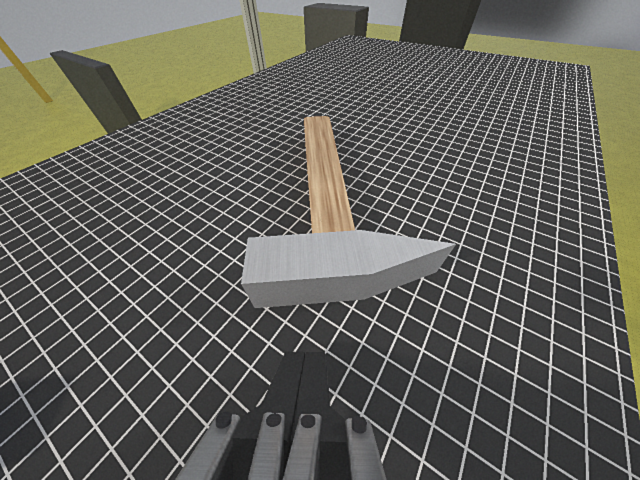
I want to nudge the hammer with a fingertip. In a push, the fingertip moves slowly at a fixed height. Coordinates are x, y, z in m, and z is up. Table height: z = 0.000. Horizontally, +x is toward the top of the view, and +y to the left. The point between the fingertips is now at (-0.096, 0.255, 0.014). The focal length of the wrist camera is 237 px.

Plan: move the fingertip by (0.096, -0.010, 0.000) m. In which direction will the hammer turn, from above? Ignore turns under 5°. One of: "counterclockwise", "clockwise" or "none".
clockwise

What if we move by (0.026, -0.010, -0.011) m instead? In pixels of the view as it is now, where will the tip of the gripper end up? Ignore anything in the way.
(325, 324)

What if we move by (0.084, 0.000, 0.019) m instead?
(308, 218)
